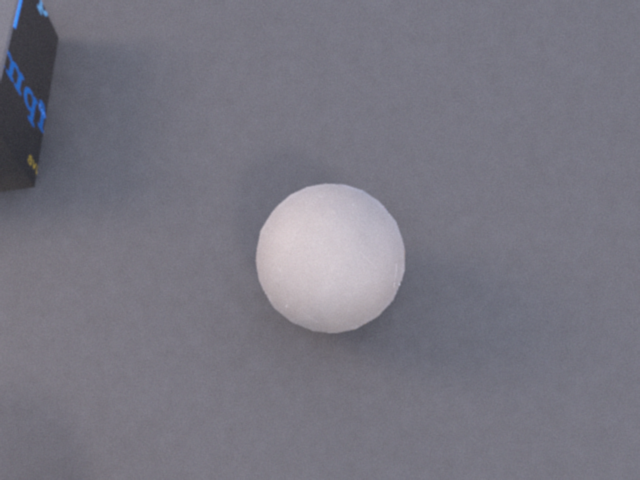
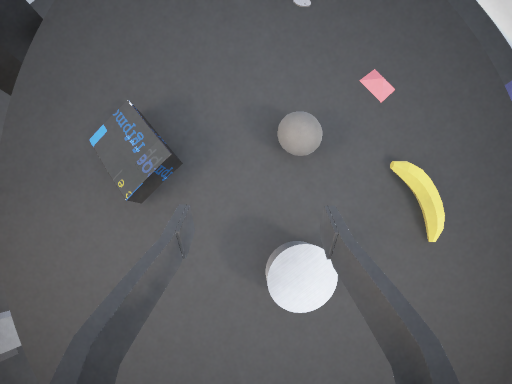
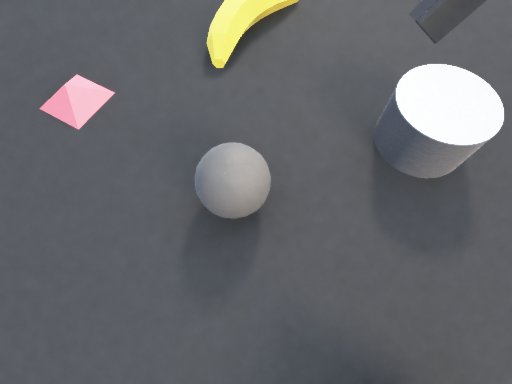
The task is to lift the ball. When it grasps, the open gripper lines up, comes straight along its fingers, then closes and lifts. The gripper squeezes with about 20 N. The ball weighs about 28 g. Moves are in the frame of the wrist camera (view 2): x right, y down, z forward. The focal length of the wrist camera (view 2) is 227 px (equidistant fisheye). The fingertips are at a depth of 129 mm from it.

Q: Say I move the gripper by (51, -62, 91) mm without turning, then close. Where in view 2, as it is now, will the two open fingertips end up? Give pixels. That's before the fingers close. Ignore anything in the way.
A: (270, 144) and (342, 147)

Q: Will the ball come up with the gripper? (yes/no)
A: yes
